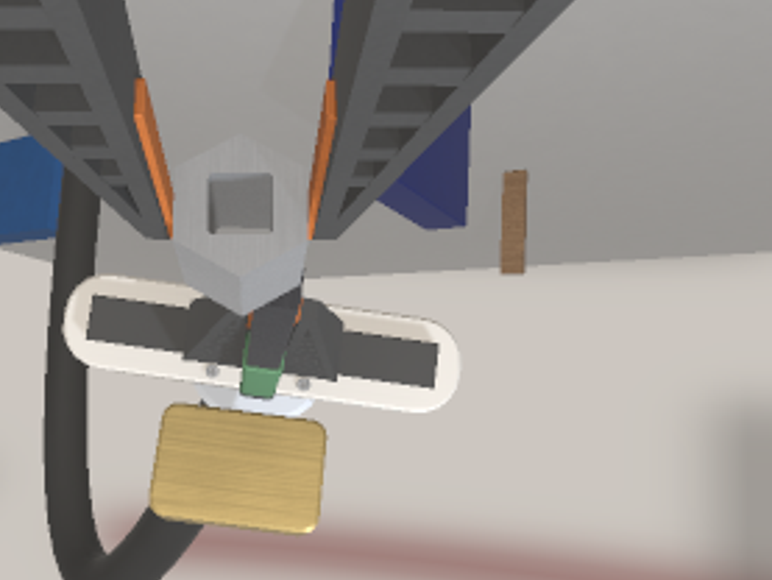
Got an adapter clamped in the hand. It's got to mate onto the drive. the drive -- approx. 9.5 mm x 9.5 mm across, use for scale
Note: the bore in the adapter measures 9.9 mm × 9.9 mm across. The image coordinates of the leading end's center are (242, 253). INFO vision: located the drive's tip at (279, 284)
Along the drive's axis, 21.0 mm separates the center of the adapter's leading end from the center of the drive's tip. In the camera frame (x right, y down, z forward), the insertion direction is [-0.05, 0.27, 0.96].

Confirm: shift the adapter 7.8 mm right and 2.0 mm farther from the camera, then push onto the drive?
Not yet. Roll the adapter 8° clockwise, as seen from its back end. Then make that move, and push it straight on.
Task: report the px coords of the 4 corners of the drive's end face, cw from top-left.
(259, 260), (305, 266), (299, 310), (253, 303)
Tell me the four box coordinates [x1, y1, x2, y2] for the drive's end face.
[253, 260, 305, 310]
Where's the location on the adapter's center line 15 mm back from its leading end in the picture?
(241, 222)
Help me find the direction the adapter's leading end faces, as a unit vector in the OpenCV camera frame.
[-0.01, 0.26, 0.97]
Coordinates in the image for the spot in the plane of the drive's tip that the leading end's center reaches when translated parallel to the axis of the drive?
(240, 288)
